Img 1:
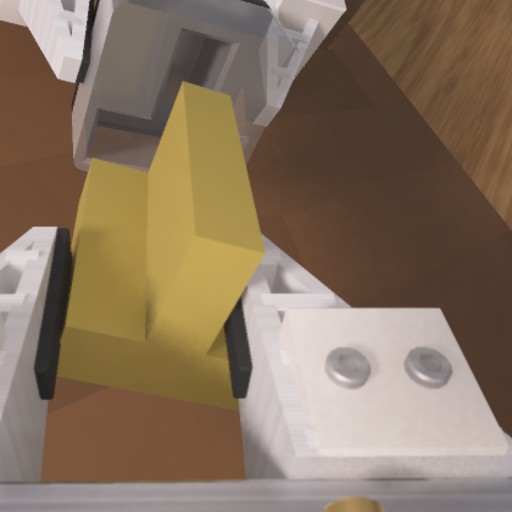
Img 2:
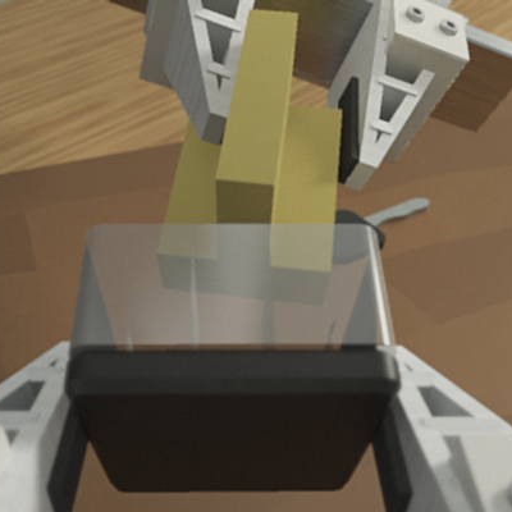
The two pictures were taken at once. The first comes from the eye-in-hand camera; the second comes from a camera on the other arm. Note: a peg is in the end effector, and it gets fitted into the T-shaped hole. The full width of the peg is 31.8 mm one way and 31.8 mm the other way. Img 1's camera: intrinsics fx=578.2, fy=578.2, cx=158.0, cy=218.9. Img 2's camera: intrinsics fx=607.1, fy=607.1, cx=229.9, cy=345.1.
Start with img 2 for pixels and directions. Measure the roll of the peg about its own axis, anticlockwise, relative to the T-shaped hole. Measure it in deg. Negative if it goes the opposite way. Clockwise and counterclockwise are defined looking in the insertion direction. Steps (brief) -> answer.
Across its leading end, its midline runs from (153, 237) to (334, 256)
Matched to the T-shaped hole, that would run from (153, 236) to (334, 257)
So it's rolled about 1° clockwise
Answer: -1
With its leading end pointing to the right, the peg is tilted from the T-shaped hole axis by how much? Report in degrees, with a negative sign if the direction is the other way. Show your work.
Leading end at (243, 247)
30 mm back along its center line: (262, 127)
If it were straight, that would be at (239, 130)
The difference has a component of 22.1 px to the right
At about 5.03 px/mm, that's 22.1 / 5.03 = 4.4 mm
Its rear end leans asin(4.4 / 30) = 8° that way, so its leading end points to the left
Answer: -8
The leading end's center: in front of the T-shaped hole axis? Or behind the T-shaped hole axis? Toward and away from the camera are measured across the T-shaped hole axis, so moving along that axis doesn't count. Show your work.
Img 2: leading end at (243, 247), T-shaped hole at (229, 308)
Img 1: leading end at (177, 160), T-shaped hole at (181, 111)
Let g be the gap along the axis, d the offset away from img 2's camera, and s the offset to the right in img 2
s ≈ 2.5 mm
In img 2 it looks 10.6 mm out along the axis: 0.83 g - 0.56 d + 0.01 s = 10.6
In img 1 it looks 8.6 mm out along the axis: 0.55 g + 0.68 d - 0.48 s = 8.6
Solving: g = 14.5 mm, d = 2.7 mm
Answer: behind
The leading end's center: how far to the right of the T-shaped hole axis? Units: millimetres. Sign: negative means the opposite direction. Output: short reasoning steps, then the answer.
Leading end at (243, 247), T-shaped hole at (229, 308)
Gap along the axis ≈ 14.5 mm
Pushed straight in, it lands at (245, 316)
Its miss has a component of 15.4 px to the right
Scale that way ≈ 6.24 px/mm
Offset = 15.4 / 6.24 = 2.5 mm
Answer: +2.5
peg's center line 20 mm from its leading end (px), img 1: (180, 224)
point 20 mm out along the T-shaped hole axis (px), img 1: (199, 169)
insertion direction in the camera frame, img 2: [0.01, 0.86, -0.51]
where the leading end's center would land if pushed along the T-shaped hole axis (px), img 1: (166, 119)
